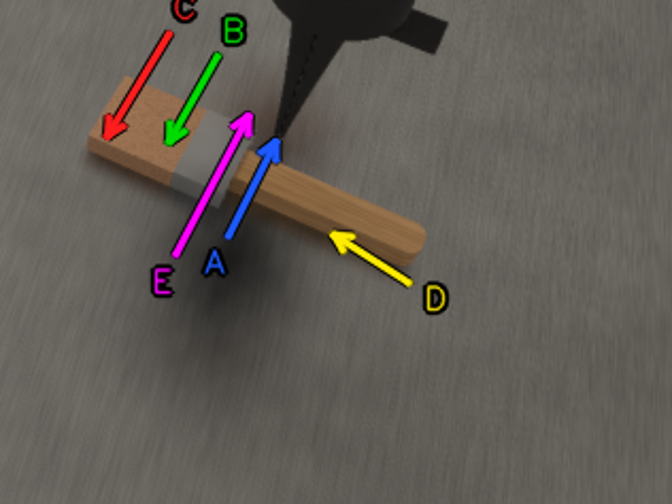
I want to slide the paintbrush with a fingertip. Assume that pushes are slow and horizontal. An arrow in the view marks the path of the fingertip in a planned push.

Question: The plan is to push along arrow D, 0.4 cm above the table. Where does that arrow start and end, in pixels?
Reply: From [409, 282] to [333, 234]

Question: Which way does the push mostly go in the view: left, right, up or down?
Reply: left

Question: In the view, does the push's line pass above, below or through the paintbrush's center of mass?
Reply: Through it

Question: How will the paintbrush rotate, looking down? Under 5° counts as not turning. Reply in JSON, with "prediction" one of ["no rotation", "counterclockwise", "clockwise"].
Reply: {"prediction": "no rotation"}
